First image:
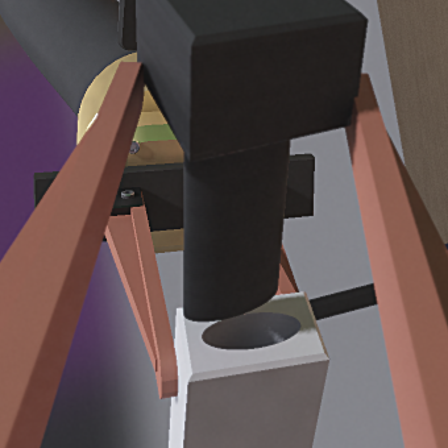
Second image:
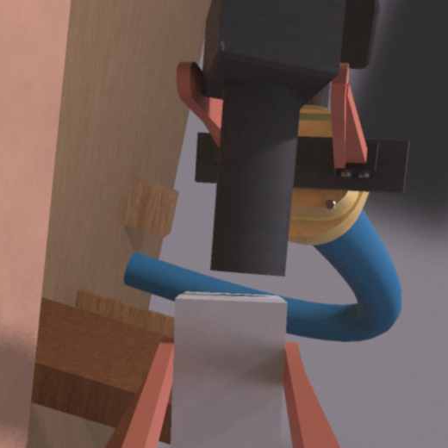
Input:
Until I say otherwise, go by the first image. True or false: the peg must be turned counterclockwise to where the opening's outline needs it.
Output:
False
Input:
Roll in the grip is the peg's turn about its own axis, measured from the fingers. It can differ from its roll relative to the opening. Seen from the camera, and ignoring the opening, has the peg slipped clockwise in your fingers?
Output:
No
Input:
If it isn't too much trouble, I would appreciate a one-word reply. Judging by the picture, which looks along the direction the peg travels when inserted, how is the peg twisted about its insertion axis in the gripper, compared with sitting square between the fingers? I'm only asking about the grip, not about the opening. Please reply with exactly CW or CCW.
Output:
CCW
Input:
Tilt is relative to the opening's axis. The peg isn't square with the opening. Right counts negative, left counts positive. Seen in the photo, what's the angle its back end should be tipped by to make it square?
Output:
-2.4°
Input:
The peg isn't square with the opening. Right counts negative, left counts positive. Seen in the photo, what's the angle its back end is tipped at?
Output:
2.4°
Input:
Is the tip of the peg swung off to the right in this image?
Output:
Yes.
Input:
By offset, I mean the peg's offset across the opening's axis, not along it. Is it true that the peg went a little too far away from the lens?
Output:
Yes
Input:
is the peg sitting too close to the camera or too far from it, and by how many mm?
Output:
too far from the camera, 2 mm
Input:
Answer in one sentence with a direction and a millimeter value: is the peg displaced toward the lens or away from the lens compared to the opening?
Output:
It is displaced 2 mm away from the lens.
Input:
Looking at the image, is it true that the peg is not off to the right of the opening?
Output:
Yes
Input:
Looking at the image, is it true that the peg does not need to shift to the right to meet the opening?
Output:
No
